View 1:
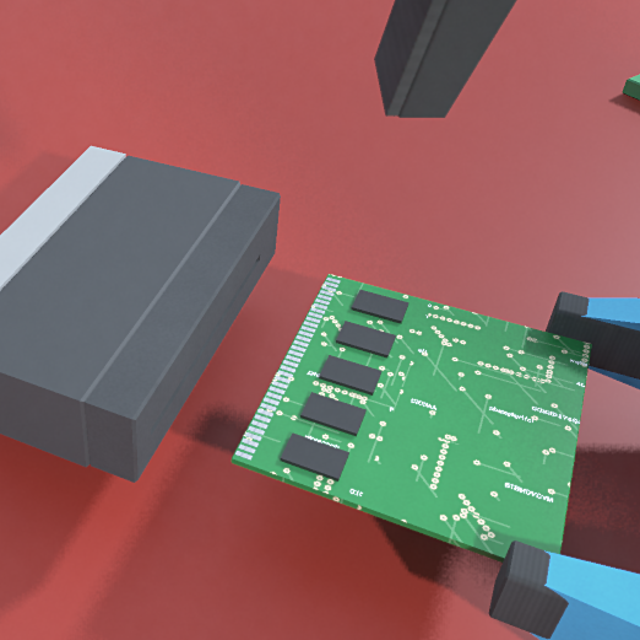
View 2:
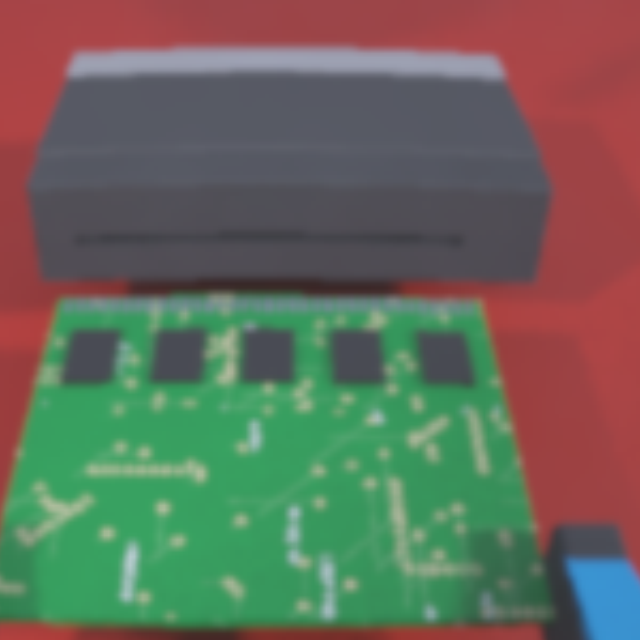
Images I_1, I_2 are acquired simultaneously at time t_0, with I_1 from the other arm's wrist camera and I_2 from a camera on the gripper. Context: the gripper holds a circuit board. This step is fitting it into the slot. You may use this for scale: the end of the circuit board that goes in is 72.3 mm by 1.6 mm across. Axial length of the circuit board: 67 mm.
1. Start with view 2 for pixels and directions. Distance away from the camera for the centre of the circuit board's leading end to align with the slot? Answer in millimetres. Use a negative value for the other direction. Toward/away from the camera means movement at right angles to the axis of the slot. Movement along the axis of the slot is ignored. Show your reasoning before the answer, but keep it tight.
View 2: leading end at (269, 300), slot at (269, 238)
View 1: leading end at (284, 357), slot at (211, 335)
Let g be the gap along the axis, d the offset away from view 2's camera, and s the offset to the right in view 2
s ≈ 0.1 mm
In view 2 it looks 10.6 mm out along the axis: 0.53 g + 0.85 d = 10.6
In view 1 it looks 19.1 mm out along the axis: 0.96 g + 0.18 d + 0.19 s = 19.1
Solving: g = 19.9 mm, d = 0.1 mm
Final answer: -0.1
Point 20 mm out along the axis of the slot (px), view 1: (285, 358)
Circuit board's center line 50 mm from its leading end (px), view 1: (493, 422)
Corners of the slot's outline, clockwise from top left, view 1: (259, 255), (258, 261), (152, 432), (152, 426)
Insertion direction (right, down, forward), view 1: [-0.89, -0.26, 0.38]
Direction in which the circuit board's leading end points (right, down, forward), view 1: [-0.89, -0.27, 0.38]
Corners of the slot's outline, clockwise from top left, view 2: (79, 236), (459, 236), (458, 246), (80, 246)
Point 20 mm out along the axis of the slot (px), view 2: (269, 300)
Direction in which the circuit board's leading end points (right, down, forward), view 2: [0.01, -0.74, 0.68]
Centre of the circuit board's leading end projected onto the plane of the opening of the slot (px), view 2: (269, 238)
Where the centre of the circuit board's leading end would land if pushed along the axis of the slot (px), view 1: (211, 335)
